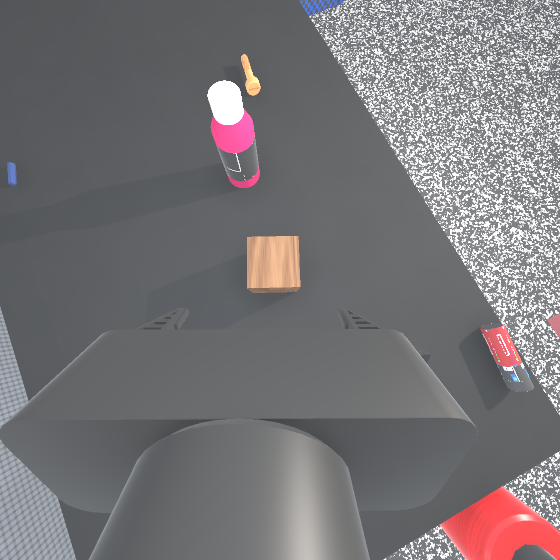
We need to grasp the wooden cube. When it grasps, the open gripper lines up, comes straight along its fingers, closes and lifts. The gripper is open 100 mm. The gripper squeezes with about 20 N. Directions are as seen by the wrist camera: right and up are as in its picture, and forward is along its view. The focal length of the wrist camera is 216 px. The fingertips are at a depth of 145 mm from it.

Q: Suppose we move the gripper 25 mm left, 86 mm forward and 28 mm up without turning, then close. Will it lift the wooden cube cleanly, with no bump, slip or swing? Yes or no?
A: No

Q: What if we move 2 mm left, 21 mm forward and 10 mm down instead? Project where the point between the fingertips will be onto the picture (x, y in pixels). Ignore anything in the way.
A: [262, 320]

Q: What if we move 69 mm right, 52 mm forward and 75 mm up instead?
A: [344, 219]

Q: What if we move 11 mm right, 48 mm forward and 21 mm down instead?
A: [279, 326]

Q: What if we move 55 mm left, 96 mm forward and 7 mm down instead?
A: [221, 304]

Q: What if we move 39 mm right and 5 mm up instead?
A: [321, 302]

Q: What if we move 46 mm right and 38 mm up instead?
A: [332, 254]

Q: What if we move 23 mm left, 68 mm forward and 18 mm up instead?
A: [245, 282]

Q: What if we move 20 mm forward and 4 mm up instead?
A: [265, 301]
